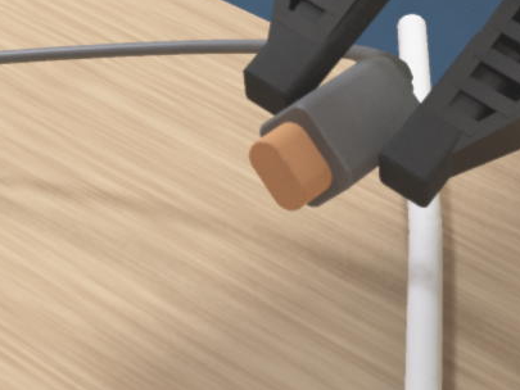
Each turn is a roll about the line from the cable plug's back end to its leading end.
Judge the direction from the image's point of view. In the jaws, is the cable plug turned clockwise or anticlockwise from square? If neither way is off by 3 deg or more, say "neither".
Clockwise
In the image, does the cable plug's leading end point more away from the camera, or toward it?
Toward
